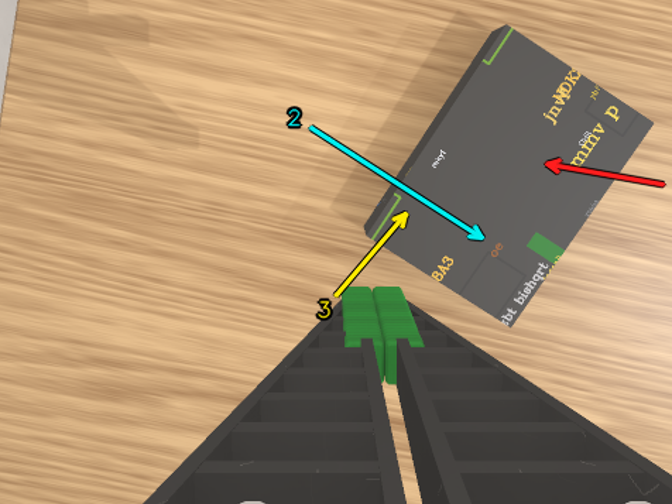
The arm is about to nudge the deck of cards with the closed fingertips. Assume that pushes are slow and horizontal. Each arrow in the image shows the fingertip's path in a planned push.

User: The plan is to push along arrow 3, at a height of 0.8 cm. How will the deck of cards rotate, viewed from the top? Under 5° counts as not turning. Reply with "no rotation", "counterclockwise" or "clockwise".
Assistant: clockwise
